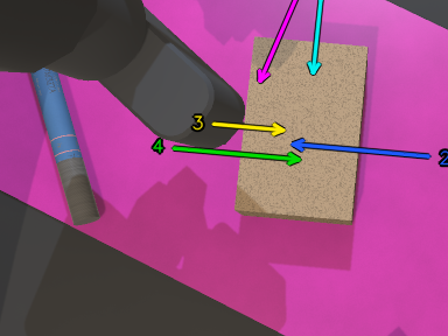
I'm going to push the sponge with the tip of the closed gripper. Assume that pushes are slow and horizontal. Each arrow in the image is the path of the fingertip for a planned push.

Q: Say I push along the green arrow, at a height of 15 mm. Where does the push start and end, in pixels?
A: From [174, 148] to [298, 159]

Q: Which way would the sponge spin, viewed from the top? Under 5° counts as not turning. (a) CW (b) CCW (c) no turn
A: b
